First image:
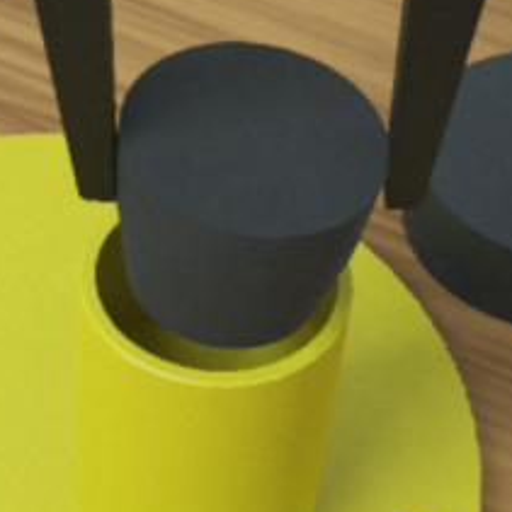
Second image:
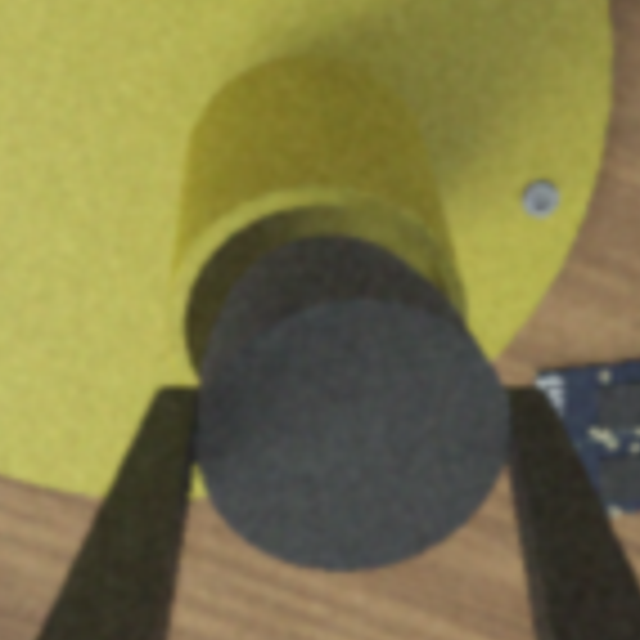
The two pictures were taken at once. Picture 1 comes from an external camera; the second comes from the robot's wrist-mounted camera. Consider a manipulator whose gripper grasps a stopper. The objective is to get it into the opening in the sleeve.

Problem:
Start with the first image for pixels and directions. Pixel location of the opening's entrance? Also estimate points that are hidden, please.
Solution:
[216, 276]
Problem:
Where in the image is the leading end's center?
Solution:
[224, 272]
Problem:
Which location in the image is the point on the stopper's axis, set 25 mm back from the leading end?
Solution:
[254, 137]
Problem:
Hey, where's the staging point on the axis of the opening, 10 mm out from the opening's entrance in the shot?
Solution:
[221, 224]
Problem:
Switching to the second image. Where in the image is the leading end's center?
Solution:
[327, 335]
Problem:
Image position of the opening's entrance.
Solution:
[318, 330]
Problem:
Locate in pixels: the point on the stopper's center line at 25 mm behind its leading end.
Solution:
[354, 441]
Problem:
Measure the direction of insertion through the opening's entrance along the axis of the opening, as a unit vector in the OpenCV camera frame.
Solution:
[-0.05, -0.50, 0.86]
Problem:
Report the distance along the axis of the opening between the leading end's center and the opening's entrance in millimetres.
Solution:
1.1 mm
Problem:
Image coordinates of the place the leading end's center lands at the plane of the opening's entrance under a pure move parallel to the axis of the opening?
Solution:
[327, 331]
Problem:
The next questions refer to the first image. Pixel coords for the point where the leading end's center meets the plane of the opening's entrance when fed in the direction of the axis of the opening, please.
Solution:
[224, 277]
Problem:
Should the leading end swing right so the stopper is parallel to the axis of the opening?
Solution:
Yes
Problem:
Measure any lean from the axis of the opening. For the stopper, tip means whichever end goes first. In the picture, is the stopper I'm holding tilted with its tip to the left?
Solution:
Yes
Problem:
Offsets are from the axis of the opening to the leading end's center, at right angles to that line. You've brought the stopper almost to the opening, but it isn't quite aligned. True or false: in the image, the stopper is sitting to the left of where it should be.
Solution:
False
